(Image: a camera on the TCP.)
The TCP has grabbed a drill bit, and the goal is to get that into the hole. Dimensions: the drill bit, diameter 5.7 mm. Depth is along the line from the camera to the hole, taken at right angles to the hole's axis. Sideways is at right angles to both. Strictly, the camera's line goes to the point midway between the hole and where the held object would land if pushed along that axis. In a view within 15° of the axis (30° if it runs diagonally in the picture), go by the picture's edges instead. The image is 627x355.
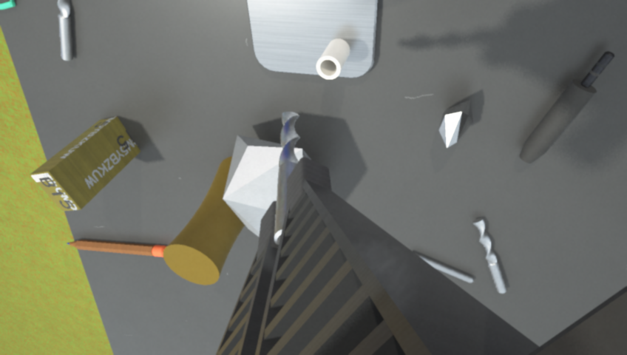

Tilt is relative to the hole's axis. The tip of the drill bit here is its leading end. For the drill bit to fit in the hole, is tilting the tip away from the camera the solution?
No
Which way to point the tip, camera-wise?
Toward the camera.
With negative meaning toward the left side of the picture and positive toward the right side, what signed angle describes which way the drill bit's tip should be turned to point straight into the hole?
+13°
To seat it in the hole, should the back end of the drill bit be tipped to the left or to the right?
left
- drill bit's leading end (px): [290, 115]
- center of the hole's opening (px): [328, 67]
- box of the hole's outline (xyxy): [319, 59, 336, 76]
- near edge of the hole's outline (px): [332, 60]
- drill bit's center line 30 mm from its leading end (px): [289, 165]
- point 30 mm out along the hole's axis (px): [306, 104]
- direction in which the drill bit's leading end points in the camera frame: [-0.04, -0.56, 0.83]
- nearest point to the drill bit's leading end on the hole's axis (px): [297, 120]
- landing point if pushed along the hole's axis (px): [322, 63]
